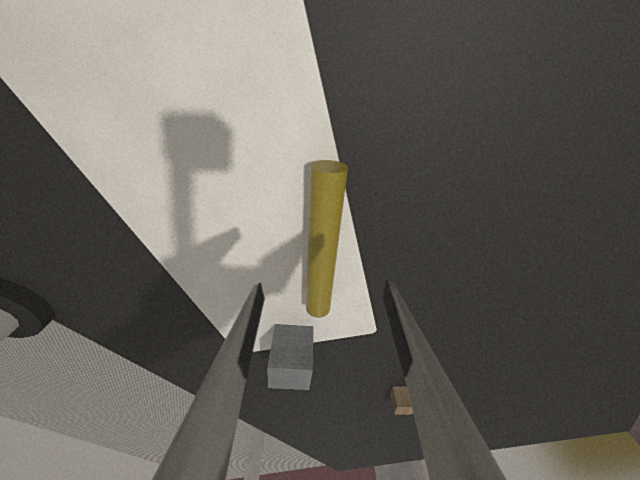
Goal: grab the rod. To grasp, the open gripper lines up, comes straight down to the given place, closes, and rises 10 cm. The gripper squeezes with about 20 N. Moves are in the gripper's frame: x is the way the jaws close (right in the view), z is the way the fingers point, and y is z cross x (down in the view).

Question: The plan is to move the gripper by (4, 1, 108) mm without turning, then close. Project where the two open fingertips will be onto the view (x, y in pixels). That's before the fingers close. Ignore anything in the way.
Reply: (290, 195) and (361, 194)

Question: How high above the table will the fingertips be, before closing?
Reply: 9 mm

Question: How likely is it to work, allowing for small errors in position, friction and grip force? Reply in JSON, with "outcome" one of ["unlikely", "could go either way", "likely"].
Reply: {"outcome": "likely"}

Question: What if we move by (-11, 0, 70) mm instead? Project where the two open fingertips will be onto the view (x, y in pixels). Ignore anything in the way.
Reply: (265, 218) and (347, 217)

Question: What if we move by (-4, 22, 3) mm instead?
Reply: (263, 313) and (370, 312)
